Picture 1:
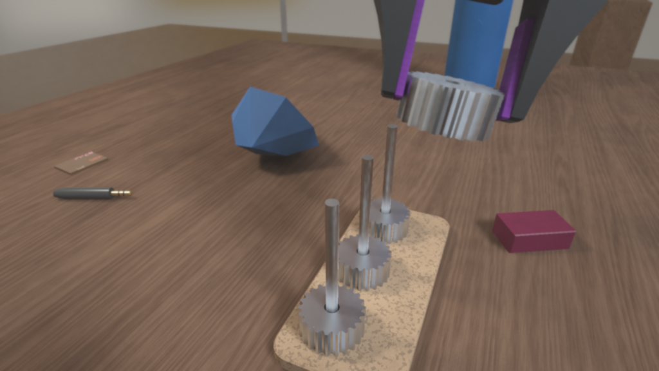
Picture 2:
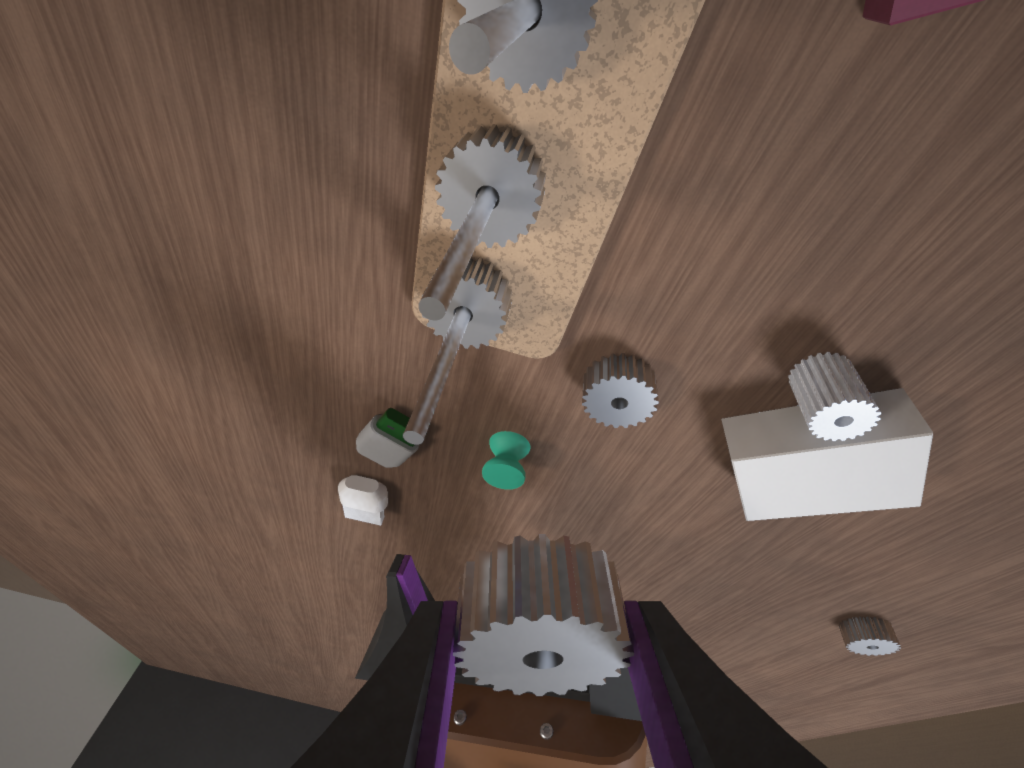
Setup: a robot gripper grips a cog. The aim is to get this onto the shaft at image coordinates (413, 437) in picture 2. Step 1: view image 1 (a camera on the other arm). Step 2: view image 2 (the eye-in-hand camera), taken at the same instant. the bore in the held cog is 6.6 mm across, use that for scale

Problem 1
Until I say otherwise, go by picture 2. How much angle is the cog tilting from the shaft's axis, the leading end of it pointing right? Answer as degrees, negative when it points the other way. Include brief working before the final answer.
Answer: Leading end at (538, 581)
10 mm back along its center line: (541, 638)
If it were straight, that would be at (532, 641)
The difference has a component of 7.6 px right
At about 5.95 px/mm, that's 7.6 / 5.95 = 1.3 mm
Its tail end leans asin(1.3 / 10) = 7° that way, so its leading end points left
So: -7
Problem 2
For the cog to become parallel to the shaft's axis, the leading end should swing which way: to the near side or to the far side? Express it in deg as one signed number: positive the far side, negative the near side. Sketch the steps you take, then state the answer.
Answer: Leading end at (538, 581)
10 mm back along its center line: (541, 638)
If it were straight, that would be at (532, 641)
The difference has a component of 3.5 px to the near side
At about 2.24 px/mm, that's 3.5 / 2.24 = 1.6 mm
Its tail end leans asin(1.6 / 10) = 9° that way, so its leading end points to the far side
So: -9
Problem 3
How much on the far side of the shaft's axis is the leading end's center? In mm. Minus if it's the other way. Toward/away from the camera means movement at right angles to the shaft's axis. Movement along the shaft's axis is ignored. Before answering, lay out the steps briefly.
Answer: Picture 2: leading end at (538, 581), shaft at (413, 437)
Picture 1: leading end at (441, 125), shaft at (331, 202)
Let g be the gap along the axis, d the offset away from picture 2's camera, and s the offset to the right in picture 2
s ≈ 33.1 mm
In picture 2 it looks 16.5 mm out along the axis: 0.82 g + 0.57 d - 0.1 s = 16.5
In picture 1 it looks 23.9 mm out along the axis: 0.84 g - 0.5 d - 0.19 s = 23.9
Solving: g = 30.5 mm, d = -9.1 mm
So: -9.1
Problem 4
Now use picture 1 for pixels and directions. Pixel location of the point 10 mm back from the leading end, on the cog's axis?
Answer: (451, 93)
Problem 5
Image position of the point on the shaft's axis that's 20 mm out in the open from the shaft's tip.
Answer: (331, 151)
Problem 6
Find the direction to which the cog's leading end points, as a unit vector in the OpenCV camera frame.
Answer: [-0.17, 0.90, 0.40]
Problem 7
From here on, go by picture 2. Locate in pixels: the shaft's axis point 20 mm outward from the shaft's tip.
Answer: (383, 510)
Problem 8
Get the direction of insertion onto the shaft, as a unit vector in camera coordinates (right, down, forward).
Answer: [0.16, -0.68, 0.72]
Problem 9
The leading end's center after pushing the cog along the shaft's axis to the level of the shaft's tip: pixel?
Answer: (553, 450)
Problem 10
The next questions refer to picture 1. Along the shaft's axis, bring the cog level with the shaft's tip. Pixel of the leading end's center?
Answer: (429, 208)
